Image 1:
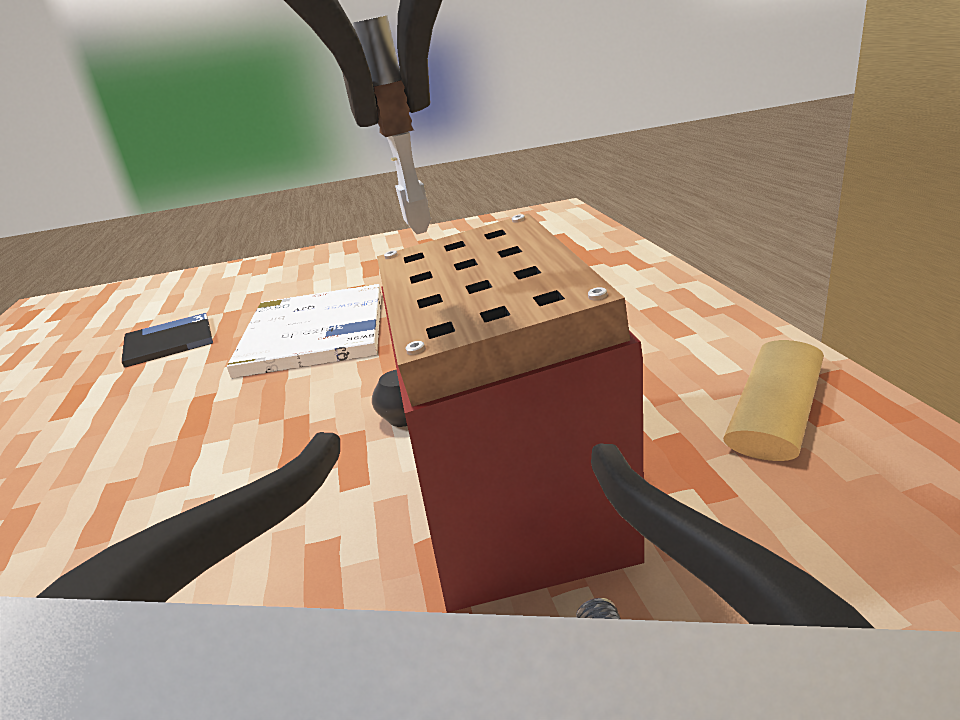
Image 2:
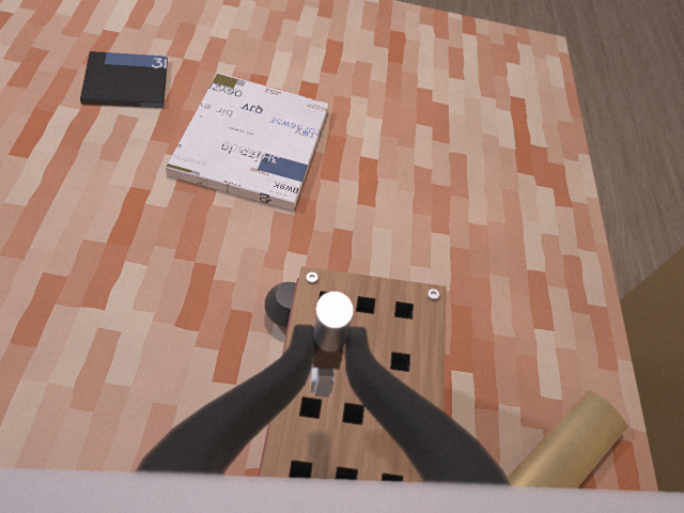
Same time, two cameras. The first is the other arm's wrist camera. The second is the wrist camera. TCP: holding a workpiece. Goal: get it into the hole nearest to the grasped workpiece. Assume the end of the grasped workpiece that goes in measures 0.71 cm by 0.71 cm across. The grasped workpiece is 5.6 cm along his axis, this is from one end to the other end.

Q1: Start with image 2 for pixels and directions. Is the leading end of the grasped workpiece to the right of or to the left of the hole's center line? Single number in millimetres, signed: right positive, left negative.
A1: 3.0
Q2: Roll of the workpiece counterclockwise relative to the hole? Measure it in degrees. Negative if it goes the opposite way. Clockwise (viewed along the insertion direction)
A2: 5
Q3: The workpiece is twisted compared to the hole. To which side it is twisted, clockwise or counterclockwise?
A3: Counterclockwise
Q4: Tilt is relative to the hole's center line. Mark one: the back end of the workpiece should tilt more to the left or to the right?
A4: left
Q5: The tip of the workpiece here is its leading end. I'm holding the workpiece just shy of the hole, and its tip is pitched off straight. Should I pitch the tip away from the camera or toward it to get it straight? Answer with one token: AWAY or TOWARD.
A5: TOWARD
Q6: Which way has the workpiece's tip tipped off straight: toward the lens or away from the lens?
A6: Away from the lens, by 2°.
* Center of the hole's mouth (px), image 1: [429, 301]
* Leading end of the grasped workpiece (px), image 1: [420, 232]
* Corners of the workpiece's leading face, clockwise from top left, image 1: [414, 232], [424, 229], [426, 232], [416, 234]
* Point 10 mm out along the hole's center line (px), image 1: [421, 271]
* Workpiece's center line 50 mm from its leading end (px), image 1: [376, 45]
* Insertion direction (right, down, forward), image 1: [0.22, 0.86, 0.47]
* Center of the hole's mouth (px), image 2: [310, 407]
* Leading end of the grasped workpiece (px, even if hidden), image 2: [320, 386]
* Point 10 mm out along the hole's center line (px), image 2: [311, 397]
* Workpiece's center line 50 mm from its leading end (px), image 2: [332, 320]
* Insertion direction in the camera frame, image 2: [-0.06, 0.56, 0.82]
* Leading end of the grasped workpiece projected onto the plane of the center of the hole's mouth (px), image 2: [318, 409]
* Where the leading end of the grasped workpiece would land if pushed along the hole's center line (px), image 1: [439, 298]
